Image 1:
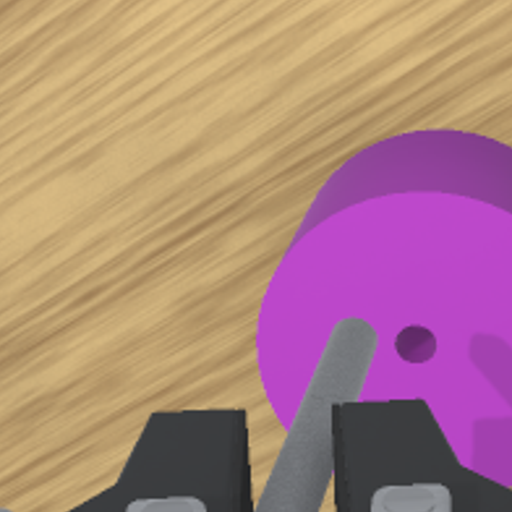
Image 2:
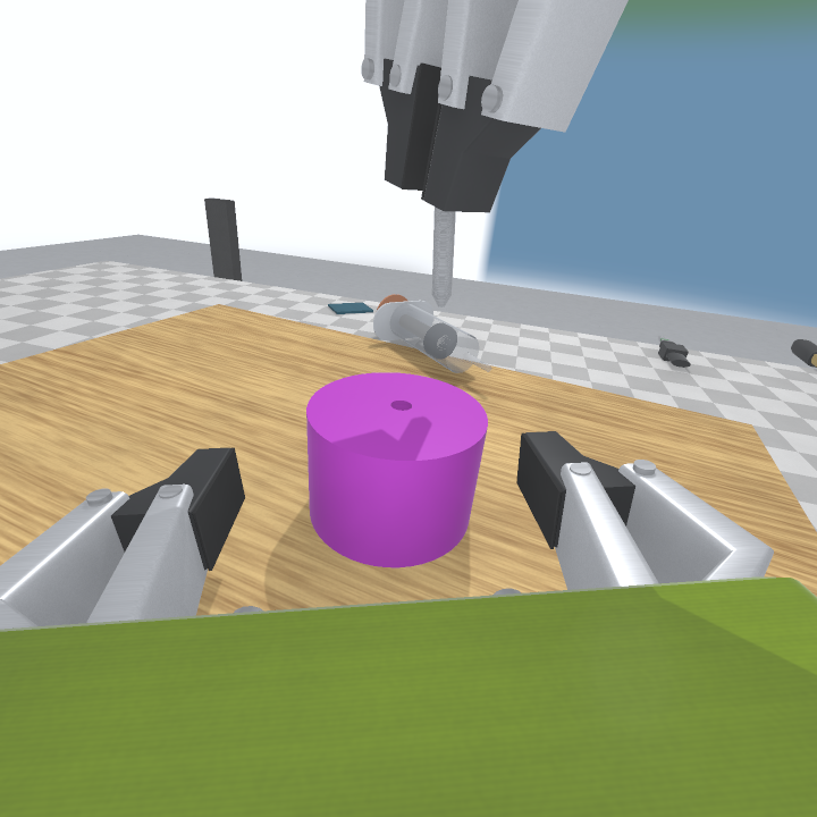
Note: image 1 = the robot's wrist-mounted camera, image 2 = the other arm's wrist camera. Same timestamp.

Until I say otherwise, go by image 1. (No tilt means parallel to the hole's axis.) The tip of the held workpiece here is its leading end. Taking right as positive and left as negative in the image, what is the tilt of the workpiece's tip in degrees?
2.3°
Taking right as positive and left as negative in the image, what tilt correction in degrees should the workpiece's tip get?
-2.3°
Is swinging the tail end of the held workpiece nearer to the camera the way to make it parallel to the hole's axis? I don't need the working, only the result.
yes
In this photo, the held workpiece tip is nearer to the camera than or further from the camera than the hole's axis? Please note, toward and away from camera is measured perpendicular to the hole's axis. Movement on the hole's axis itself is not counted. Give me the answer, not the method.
nearer
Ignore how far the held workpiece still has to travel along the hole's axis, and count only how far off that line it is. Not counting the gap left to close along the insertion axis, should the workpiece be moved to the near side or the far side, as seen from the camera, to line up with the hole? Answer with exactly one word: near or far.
far
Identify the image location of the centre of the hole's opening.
(415, 344)
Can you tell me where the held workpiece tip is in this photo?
(359, 325)
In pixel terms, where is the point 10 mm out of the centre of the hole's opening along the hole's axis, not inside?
(410, 371)
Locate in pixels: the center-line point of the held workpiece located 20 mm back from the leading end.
(329, 403)
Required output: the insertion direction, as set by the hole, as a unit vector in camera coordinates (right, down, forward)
[0.12, -0.40, 0.91]
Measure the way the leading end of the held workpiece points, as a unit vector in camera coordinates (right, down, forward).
[0.18, -0.45, 0.87]
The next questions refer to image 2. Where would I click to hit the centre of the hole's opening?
(401, 405)
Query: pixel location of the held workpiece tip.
(441, 306)
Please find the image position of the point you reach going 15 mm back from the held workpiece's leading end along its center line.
(443, 256)
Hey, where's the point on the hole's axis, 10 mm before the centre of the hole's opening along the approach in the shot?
(403, 376)
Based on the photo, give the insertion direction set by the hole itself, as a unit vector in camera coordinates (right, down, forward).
[-0.08, 0.88, 0.47]
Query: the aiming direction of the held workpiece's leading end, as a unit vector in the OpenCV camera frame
[0.00, 0.89, 0.46]
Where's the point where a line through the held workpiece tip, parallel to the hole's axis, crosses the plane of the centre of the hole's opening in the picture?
(431, 389)
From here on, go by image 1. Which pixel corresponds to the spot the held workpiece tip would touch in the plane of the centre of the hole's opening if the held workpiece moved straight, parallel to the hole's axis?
(382, 250)
